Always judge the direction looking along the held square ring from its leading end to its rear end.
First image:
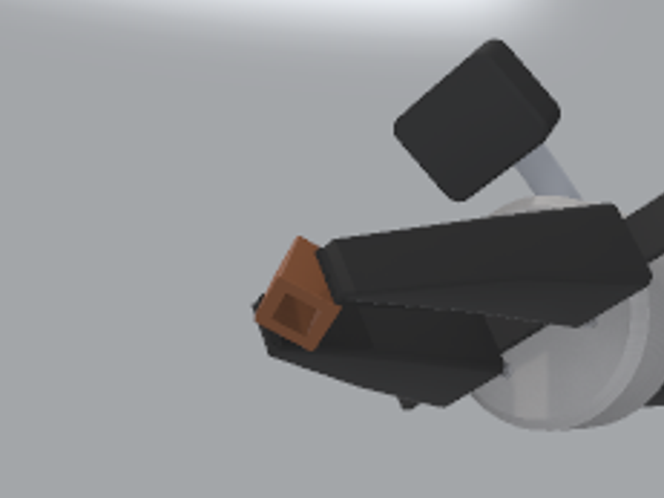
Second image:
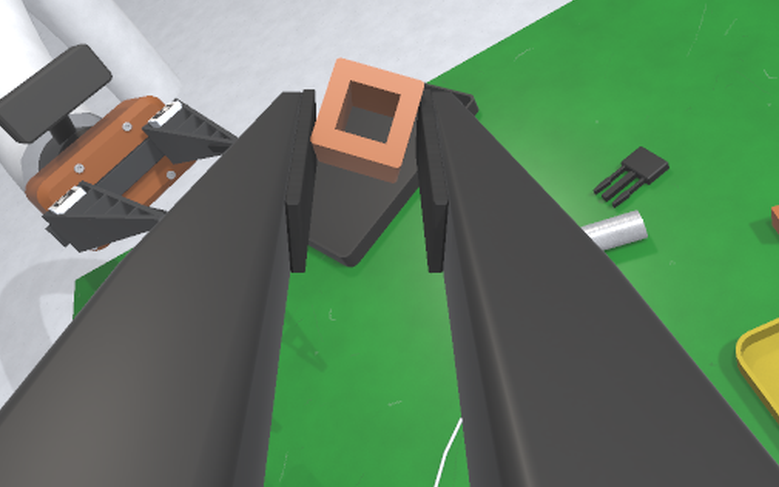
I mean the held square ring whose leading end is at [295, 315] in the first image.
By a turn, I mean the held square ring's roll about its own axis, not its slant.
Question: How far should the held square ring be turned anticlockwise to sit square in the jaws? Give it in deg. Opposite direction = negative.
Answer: -16.7
